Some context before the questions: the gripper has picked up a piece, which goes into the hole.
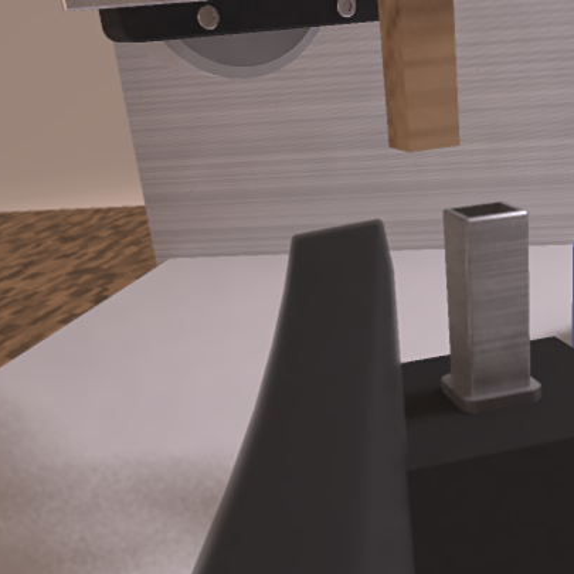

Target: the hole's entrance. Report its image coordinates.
[484, 209]
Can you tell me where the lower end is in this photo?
[423, 146]
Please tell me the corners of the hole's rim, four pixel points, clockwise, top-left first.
[450, 208], [499, 202], [520, 210], [469, 217]
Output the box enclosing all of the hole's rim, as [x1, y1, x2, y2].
[450, 202, 520, 217]
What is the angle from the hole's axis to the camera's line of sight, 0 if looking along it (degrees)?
79°
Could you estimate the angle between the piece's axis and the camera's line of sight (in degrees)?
83°
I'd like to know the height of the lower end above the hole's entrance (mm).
11.4 mm
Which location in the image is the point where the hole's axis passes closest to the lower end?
[482, 142]
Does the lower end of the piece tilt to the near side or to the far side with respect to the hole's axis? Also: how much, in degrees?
0°
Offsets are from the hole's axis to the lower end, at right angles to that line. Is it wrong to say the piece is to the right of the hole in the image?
Yes
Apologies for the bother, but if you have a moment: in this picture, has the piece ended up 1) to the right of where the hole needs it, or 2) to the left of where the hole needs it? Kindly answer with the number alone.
2
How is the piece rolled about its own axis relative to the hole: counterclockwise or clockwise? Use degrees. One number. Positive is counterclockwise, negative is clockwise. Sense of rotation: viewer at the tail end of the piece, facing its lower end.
5
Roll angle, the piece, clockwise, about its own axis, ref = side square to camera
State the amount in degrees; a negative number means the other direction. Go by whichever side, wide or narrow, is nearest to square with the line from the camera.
-23
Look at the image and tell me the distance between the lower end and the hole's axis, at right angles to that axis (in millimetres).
10.4 mm
